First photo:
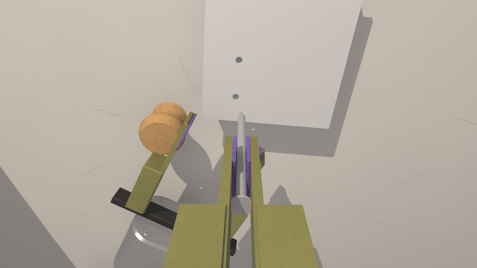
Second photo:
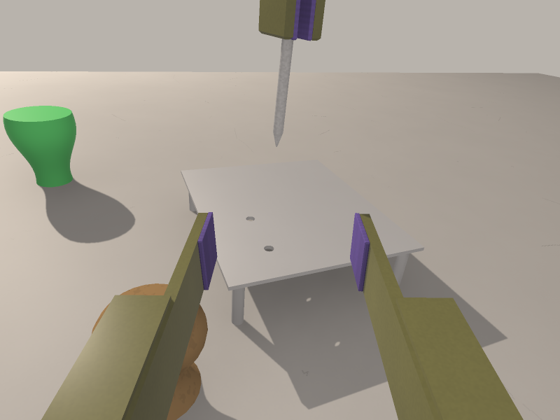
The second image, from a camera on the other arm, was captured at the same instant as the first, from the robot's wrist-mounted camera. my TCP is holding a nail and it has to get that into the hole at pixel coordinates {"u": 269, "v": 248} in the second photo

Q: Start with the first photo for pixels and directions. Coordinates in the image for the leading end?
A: (241, 112)

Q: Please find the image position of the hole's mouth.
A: (235, 96)

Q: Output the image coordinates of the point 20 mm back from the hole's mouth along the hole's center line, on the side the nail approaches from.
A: (235, 108)

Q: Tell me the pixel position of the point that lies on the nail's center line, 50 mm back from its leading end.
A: (241, 170)

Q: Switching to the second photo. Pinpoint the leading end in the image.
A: (276, 146)

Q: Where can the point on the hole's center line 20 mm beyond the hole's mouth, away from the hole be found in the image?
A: (272, 207)

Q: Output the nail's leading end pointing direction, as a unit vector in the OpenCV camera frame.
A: [-0.10, 0.84, 0.53]

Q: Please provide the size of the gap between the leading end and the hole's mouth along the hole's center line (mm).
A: 42 mm

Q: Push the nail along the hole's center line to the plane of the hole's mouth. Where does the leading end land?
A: (269, 236)

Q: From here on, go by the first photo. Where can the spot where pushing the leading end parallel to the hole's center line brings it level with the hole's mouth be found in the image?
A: (241, 85)

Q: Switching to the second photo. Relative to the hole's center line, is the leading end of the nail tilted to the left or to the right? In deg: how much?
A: Left, 1.4°

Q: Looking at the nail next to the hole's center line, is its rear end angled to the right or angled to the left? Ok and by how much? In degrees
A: Right, 1.4°

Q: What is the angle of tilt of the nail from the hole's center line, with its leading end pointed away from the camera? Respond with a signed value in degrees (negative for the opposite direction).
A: 2.5

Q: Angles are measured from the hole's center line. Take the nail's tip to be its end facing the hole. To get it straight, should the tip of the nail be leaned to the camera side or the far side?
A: Lean it 2.5° to the camera side.

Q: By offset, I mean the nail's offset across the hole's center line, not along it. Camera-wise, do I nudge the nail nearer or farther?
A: nearer

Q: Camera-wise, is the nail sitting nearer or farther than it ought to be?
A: farther

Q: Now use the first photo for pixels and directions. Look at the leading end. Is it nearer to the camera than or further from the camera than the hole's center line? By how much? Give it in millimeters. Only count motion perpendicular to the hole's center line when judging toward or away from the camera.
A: Nearer, 8 mm

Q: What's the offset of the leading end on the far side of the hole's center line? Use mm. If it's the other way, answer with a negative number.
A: -8
